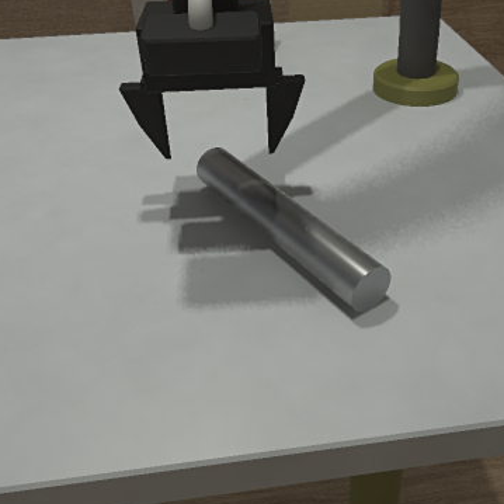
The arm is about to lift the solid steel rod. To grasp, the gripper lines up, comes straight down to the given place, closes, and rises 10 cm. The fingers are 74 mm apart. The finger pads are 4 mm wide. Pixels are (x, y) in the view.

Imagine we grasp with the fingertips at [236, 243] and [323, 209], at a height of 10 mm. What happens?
It's held firmly, and lifts cleanly.
